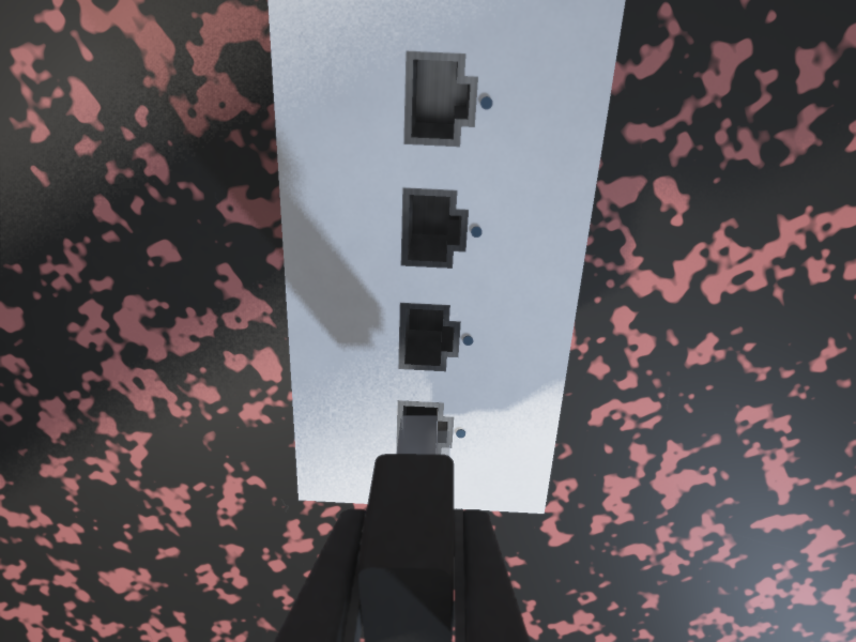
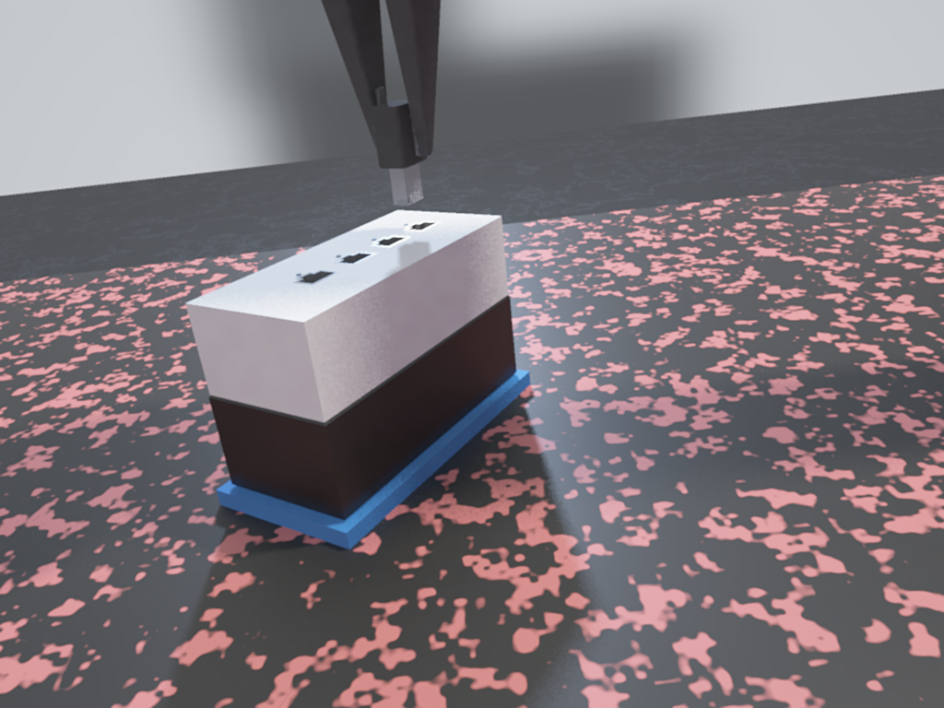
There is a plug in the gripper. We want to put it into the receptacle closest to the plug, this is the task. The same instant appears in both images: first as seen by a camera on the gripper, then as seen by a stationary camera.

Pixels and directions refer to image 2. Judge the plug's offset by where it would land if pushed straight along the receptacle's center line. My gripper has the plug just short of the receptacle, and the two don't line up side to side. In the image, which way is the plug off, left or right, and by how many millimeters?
Left, 4.3 mm

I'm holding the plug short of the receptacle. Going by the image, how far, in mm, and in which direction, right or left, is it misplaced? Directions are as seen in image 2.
4.3 mm, left

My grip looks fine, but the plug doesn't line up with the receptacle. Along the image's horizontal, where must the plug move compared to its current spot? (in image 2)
To the right of it.

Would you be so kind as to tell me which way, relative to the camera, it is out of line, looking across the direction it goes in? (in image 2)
Toward the camera

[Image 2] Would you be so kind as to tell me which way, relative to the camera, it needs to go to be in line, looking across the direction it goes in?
Away from the camera

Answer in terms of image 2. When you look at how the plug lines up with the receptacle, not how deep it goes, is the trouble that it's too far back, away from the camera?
No
